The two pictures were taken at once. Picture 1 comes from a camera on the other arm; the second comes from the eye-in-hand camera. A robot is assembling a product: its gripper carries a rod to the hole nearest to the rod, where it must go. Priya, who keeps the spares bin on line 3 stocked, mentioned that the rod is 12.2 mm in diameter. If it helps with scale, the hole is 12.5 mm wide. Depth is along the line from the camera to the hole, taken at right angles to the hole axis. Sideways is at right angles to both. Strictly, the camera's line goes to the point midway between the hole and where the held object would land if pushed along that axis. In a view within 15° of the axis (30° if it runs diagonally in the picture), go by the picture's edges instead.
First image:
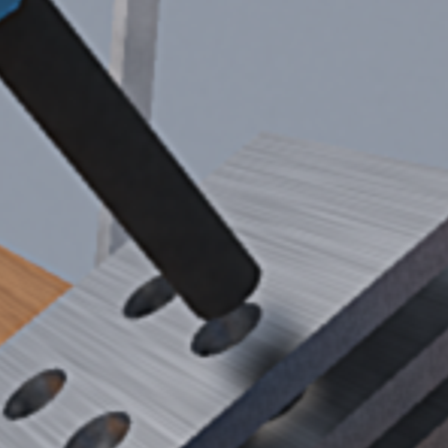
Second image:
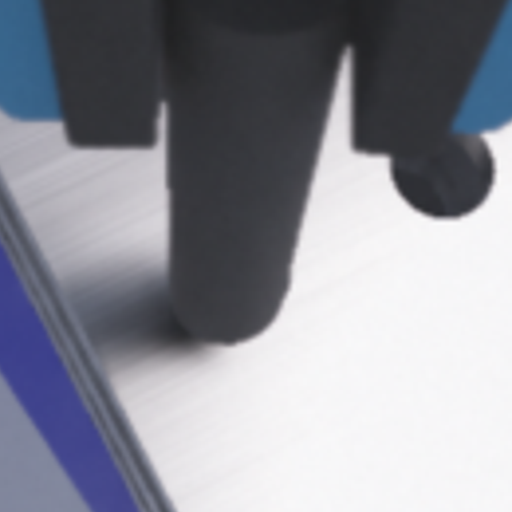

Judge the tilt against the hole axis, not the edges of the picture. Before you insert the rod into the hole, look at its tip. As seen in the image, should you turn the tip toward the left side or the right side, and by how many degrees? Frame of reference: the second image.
The left side, 7 degrees

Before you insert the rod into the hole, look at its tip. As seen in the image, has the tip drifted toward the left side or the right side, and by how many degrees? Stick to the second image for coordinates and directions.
The right side, 7 degrees

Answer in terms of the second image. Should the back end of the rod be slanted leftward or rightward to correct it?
It should be slanted rightward.

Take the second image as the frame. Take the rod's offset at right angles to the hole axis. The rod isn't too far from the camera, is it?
No, it isn't.

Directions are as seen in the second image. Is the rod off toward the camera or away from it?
toward

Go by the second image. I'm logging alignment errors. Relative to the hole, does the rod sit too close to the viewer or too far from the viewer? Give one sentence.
It sits too close to the viewer.
